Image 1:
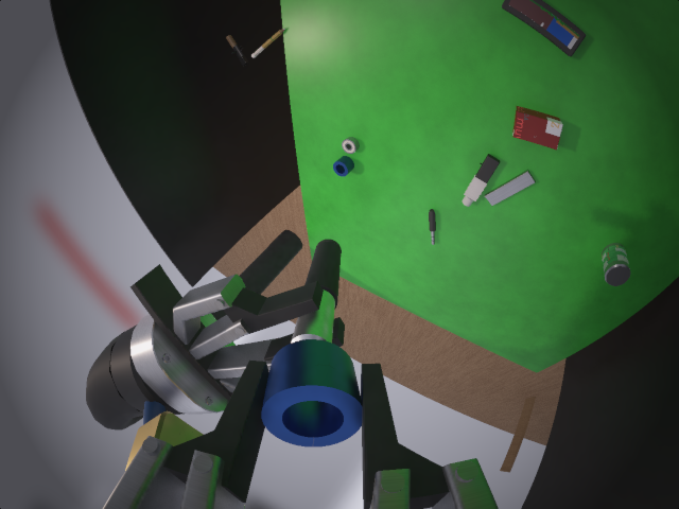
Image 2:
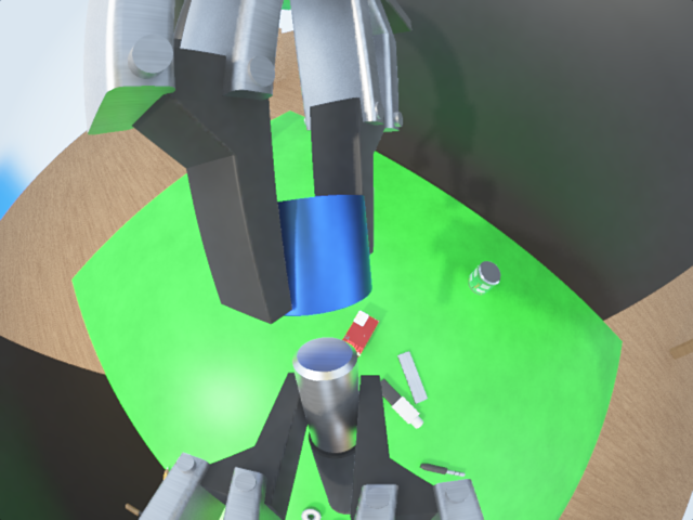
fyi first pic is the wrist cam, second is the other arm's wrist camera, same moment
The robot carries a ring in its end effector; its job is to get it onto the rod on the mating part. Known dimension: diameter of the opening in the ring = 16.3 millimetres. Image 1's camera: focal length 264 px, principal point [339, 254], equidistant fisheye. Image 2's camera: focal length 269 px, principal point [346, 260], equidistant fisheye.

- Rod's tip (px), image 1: [310, 351]
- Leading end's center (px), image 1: [312, 372]
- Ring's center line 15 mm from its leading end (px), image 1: [312, 406]
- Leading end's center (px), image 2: [312, 294]
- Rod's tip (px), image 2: [324, 353]
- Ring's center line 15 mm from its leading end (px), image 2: [303, 227]
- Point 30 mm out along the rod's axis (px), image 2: [310, 226]
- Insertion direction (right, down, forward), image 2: [0.05, 0.94, 0.34]
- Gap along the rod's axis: 14 mm
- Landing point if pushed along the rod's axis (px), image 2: [318, 343]
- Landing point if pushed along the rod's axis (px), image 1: [316, 344]

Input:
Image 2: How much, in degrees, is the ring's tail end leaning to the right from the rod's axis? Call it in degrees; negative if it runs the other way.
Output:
-1

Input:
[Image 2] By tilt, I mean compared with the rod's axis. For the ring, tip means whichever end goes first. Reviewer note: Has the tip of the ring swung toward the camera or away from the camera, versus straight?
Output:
The tip has swung 10° toward the camera.

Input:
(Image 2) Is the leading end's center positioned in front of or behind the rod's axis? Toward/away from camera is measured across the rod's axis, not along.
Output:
Behind

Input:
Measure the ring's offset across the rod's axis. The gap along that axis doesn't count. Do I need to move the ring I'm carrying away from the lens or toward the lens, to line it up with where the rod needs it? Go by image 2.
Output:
I need to move it toward the lens.

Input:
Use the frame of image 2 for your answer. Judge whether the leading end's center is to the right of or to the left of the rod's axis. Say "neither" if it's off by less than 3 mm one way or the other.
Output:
neither

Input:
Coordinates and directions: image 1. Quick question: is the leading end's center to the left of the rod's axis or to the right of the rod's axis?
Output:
Right

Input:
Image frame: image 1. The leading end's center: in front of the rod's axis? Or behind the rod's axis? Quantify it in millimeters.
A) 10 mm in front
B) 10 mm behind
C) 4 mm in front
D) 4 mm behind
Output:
C

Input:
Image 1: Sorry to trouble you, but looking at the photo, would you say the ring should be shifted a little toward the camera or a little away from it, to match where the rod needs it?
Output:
away

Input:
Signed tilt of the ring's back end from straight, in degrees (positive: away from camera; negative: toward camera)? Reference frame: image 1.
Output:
-9°

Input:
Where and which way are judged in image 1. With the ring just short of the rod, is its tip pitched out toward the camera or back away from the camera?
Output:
Back away from the camera
